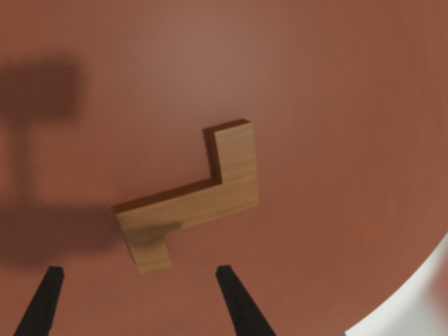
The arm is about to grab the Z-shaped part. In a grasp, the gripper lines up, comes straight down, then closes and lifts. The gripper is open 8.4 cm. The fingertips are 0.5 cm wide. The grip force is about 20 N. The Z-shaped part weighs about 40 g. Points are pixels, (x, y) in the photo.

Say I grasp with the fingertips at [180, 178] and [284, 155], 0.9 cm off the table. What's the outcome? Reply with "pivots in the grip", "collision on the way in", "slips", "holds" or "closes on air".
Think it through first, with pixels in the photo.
Way in: clear.
The fingers overlap it by 0.4 cm from their tips.
Width at the pads: 2.8 cm
Once gripped, the pads press on it head-on.
Weight: about 40 g
Center of mass: [190, 205], 4.4 cm horizontally from the middle of where it's gripped
The pads can hold that.
Answer: holds
